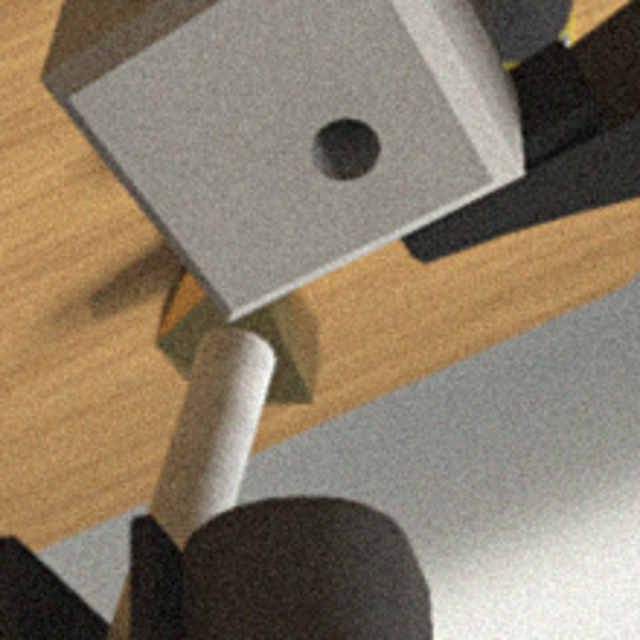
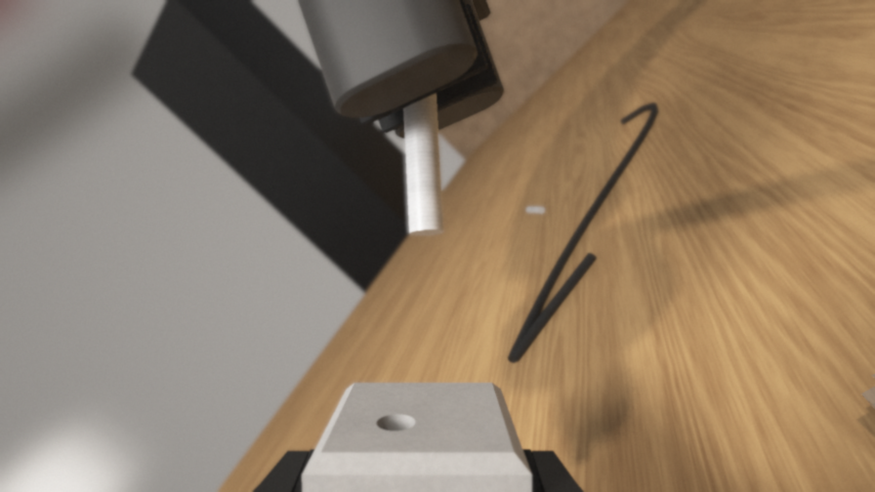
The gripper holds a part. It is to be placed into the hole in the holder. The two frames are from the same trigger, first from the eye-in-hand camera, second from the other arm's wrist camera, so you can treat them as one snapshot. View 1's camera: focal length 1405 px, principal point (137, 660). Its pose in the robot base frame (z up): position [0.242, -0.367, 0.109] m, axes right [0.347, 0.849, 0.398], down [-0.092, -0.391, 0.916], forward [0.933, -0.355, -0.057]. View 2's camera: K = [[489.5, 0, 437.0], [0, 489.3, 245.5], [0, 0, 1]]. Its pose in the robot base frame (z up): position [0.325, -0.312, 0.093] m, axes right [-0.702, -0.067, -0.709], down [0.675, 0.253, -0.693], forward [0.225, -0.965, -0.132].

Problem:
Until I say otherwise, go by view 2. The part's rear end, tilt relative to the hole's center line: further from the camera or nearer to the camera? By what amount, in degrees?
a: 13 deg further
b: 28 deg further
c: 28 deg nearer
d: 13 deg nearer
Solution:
a
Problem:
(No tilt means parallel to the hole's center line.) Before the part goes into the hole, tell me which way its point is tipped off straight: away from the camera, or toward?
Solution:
Toward
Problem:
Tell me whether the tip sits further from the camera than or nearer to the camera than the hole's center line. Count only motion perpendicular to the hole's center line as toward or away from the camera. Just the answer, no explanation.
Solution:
further
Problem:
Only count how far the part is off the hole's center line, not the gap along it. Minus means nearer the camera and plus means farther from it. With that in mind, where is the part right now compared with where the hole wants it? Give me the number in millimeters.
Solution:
+5.4 mm
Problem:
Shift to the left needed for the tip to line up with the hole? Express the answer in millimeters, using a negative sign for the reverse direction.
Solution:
+4.9
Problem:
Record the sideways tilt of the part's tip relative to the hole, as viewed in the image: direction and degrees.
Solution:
Right, 2°
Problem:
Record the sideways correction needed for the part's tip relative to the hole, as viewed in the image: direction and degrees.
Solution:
Left, 2°
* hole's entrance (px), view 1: (345, 150)
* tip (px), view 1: (236, 354)
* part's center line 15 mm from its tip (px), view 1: (187, 519)
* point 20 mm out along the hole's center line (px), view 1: (338, 293)
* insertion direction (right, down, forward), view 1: [0.12, -0.78, 0.62]
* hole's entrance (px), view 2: (396, 422)
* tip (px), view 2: (426, 232)
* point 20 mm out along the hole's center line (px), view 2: (395, 293)
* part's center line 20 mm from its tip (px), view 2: (420, 115)
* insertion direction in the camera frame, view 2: [0.00, 1.00, 0.07]
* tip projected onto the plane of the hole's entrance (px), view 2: (427, 407)
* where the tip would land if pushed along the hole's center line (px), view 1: (261, 139)
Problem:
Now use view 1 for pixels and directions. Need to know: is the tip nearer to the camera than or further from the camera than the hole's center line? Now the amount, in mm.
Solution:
nearer, 0.6 mm
